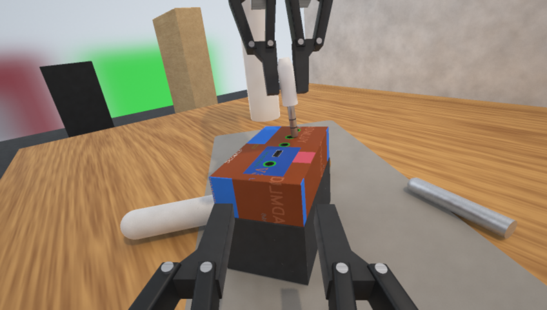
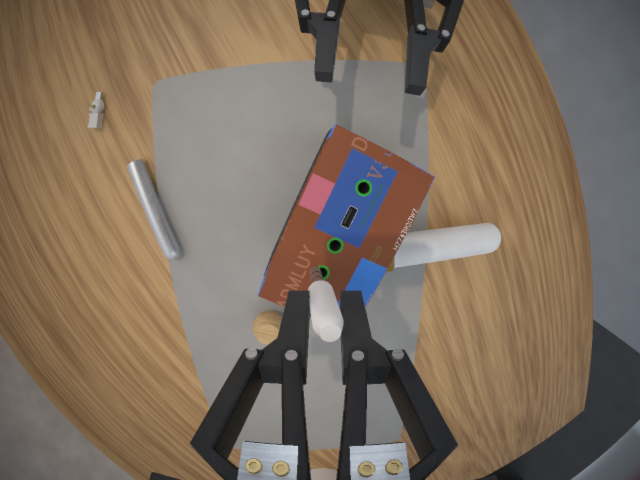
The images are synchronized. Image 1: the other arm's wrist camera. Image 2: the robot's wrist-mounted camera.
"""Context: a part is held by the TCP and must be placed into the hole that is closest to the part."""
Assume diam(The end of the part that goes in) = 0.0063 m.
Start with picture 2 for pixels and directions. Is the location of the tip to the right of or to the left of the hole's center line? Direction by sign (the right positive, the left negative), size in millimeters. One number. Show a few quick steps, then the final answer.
Tip at (315, 270), hole at (321, 272)
Gap along the axis ≈ 0.3 mm
Pushed straight in, it lands at (315, 270)
Its miss has a component of 6.4 px to the left
Scale that way ≈ 1.67 px/mm
Offset = 6.4 / 1.67 = 3.8 mm
Answer: -3.8
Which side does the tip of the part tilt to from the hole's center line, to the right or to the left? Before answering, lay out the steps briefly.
Tip at (315, 270)
50 mm back along its center line: (325, 311)
If it were straight, that would be at (317, 311)
The difference has a component of 7.5 px to the right
At about 2.25 px/mm, that's 7.5 / 2.25 = 3.3 mm
Its rear end leans asin(3.3 / 50) = 4° that way, so its tip points to the left
Answer: left
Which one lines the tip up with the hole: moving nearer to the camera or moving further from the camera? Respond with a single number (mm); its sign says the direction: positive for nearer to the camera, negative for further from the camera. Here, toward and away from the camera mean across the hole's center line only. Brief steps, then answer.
Picture 2: tip at (315, 270), hole at (321, 272)
Picture 1: tip at (294, 136), hole at (290, 137)
Let g be the gap along the axis, d the offset away from picture 2's camera, and s the offset to the right in picture 2
s ≈ -3.8 mm
In picture 2 it looks -1.7 mm out along the axis: 0.38 g + 0.93 d + 0.03 s = -1.7
In picture 1 it looks -0.1 mm out along the axis: 0.94 g + 0.33 d - 0.07 s = -0.1
Solving: g = 0.2 mm, d = -1.8 mm
Answer: -1.8
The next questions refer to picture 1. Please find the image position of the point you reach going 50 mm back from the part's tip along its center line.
(287, 80)
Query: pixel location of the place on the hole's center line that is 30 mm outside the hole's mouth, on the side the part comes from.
(287, 104)
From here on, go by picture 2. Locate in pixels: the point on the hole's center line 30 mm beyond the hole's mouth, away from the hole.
(324, 294)
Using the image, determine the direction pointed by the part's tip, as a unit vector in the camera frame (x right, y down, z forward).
[-0.12, -0.26, 0.96]
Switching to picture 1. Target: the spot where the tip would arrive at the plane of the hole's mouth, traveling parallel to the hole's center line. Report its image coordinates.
(295, 137)
